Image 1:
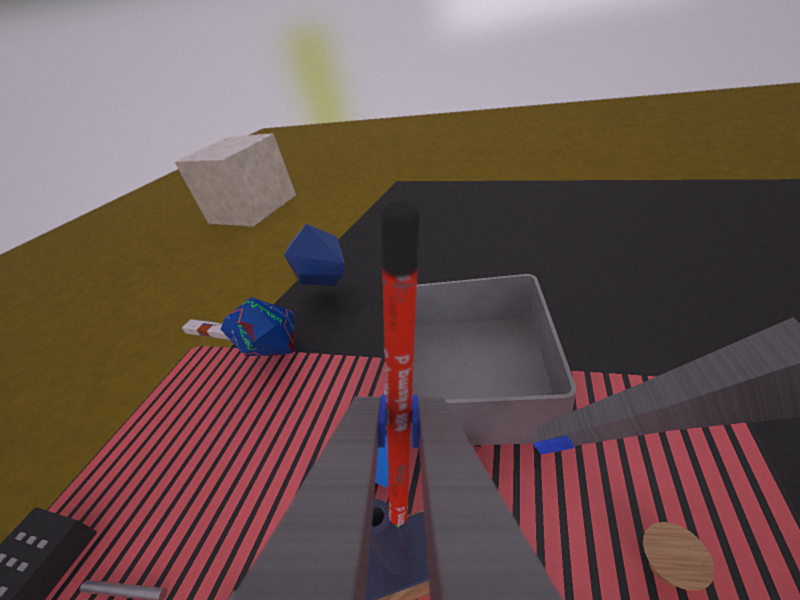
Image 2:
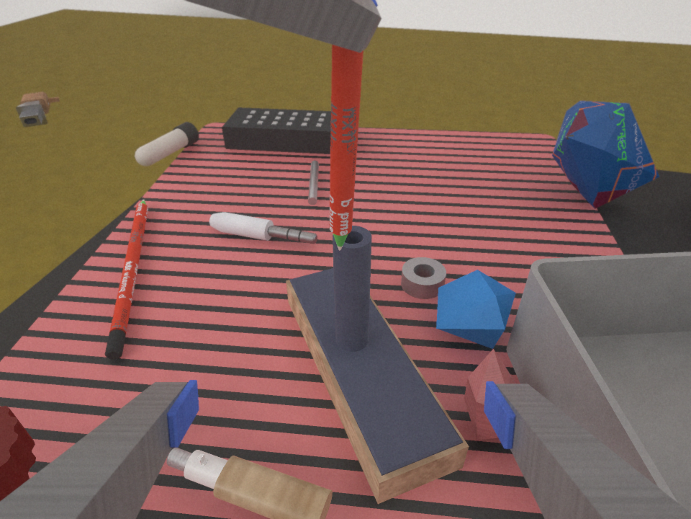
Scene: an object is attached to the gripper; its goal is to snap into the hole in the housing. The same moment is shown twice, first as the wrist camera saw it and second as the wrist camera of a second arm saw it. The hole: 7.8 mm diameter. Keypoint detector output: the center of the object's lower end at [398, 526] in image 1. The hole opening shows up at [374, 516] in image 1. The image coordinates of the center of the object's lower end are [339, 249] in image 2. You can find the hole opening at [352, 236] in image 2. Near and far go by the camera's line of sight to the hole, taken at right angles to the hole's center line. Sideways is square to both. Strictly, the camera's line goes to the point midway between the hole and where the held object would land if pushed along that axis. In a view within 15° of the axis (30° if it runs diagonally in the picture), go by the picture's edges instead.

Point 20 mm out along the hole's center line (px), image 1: [363, 495]
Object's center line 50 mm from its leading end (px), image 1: [398, 461]
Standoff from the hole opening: 0.28 cm
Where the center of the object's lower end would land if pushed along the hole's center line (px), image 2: [339, 256]
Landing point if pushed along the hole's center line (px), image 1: [399, 529]
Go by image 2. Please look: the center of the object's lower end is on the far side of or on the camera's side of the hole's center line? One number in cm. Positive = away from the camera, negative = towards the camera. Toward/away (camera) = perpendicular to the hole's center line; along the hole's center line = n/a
-1.13
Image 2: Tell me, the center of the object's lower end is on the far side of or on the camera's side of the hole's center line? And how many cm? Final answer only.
Camera's side, 1.13 cm
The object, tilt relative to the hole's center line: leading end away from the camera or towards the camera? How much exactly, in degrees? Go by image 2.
Away, 10°
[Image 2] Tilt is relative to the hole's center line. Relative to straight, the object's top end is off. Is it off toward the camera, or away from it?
toward
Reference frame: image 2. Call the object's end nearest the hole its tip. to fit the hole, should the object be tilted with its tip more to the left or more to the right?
right
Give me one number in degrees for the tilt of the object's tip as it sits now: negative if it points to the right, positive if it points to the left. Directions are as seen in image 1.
+10°
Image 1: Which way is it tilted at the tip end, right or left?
left
